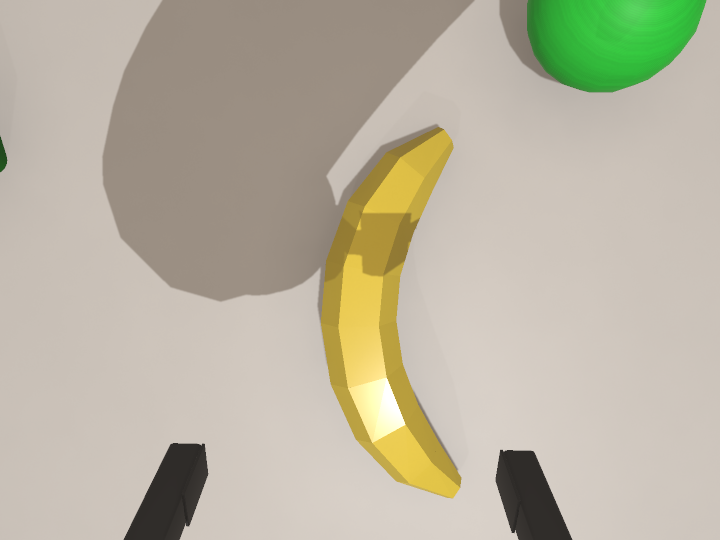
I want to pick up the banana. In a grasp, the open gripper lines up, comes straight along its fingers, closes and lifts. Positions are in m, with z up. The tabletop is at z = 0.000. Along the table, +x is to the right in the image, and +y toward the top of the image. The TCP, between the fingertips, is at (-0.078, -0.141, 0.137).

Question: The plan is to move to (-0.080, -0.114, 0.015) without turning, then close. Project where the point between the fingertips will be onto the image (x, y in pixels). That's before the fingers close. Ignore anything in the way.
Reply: (349, 293)

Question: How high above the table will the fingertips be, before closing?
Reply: 0.015 m

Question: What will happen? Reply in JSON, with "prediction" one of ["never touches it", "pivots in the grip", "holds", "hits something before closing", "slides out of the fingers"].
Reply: {"prediction": "holds"}

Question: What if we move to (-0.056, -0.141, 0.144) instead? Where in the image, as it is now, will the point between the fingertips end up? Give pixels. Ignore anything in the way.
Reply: (450, 473)

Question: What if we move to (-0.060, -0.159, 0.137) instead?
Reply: (428, 539)

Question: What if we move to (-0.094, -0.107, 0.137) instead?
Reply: (281, 315)

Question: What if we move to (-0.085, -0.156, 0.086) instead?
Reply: (333, 439)

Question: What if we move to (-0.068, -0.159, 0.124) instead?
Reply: (392, 508)

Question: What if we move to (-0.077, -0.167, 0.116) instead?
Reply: (357, 521)

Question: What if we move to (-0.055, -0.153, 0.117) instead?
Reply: (438, 474)

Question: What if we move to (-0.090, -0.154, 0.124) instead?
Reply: (306, 490)
